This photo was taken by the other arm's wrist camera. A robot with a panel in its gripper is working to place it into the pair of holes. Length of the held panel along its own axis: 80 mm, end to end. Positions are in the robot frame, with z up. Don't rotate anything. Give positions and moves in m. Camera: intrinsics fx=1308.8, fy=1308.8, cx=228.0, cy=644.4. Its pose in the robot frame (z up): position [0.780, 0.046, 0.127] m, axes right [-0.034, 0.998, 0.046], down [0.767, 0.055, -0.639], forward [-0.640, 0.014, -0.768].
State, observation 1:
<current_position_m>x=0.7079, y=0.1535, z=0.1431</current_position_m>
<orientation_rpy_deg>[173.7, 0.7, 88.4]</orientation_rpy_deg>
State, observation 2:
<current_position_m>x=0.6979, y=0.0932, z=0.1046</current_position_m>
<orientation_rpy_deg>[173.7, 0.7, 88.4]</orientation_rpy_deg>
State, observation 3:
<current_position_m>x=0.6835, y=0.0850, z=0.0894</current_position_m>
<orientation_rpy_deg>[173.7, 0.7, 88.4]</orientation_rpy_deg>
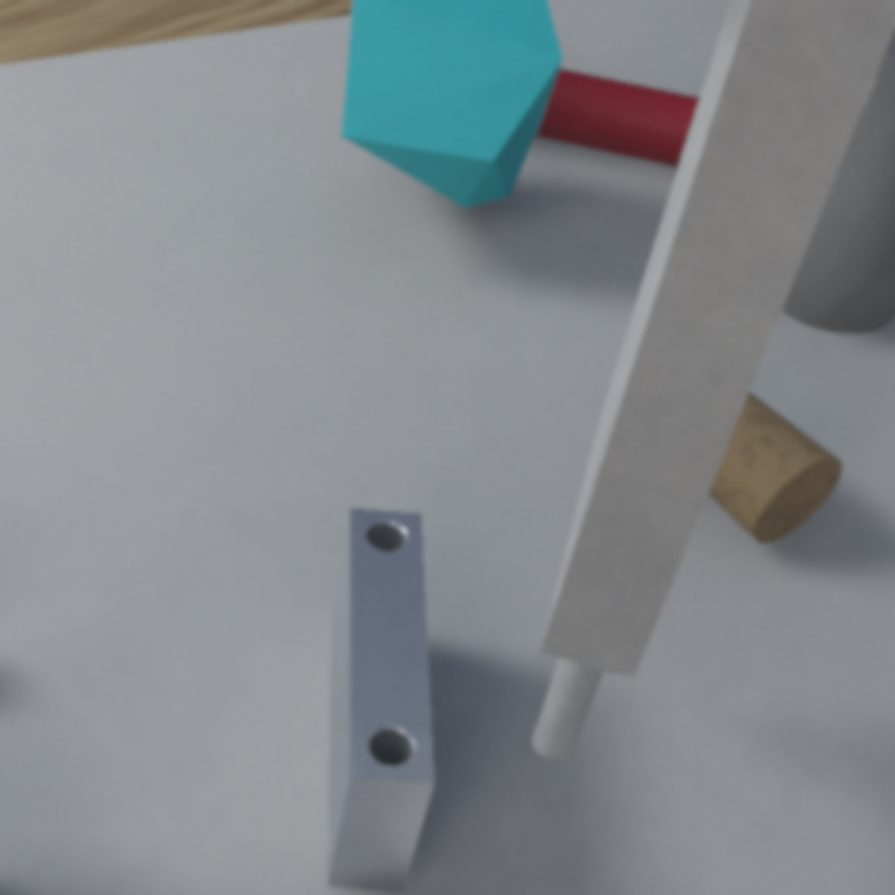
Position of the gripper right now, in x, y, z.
x=0.6835, y=0.0850, z=0.0894

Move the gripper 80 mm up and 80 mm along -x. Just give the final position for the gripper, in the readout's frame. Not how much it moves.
x=0.6035, y=0.0850, z=0.1694

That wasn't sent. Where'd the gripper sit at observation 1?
x=0.7079, y=0.1535, z=0.1431

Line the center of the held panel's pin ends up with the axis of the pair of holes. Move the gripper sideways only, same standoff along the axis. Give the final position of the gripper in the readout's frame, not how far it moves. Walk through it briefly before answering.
Now at x=0.6835, y=0.0850, z=0.0894
Move by x=-0.0026, y=-0.0191, z=0.0000
x: 0.6835 - 0.0026 = 0.6809
y: 0.0850 - 0.0191 = 0.0659
z: 0.0894 + 0.0000 = 0.0894
So: x=0.6809, y=0.0659, z=0.0894
